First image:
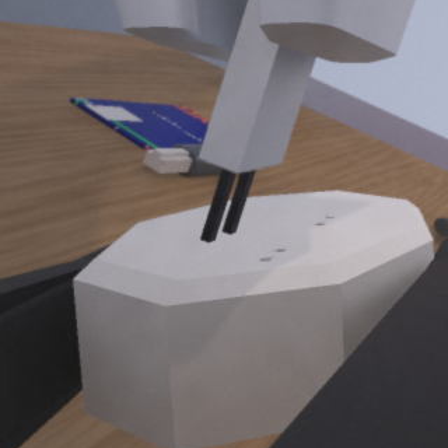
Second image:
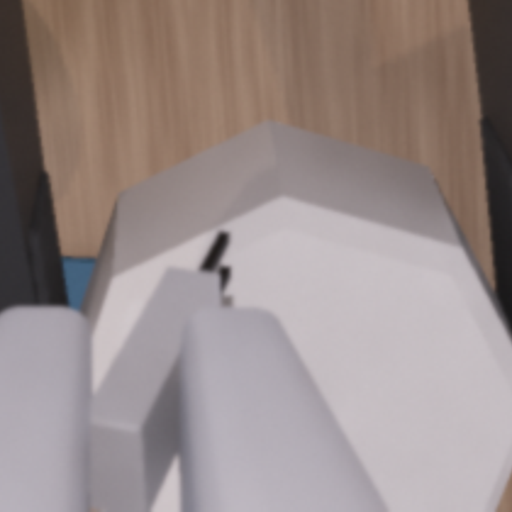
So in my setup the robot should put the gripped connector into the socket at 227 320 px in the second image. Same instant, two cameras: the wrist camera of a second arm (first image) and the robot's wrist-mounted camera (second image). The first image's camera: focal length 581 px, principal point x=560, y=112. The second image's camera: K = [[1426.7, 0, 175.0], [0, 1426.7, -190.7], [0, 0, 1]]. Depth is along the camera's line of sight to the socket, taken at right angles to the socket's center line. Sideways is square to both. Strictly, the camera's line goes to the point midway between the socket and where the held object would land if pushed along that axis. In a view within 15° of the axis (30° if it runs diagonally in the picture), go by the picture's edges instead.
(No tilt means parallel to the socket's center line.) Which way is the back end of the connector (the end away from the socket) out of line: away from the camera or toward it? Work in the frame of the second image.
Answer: Away from the camera

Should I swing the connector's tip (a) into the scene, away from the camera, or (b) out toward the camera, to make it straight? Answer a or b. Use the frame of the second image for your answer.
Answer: a

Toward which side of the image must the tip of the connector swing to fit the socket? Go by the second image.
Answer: Left

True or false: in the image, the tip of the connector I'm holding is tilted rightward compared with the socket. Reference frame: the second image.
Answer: True

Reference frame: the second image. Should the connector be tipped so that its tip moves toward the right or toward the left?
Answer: Its tip should move toward the left.

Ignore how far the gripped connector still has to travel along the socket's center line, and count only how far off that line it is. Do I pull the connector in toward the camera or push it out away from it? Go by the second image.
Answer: Push it out away from the camera, 10.0 mm.

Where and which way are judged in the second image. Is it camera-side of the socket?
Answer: Yes.

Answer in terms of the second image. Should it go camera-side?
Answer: No.
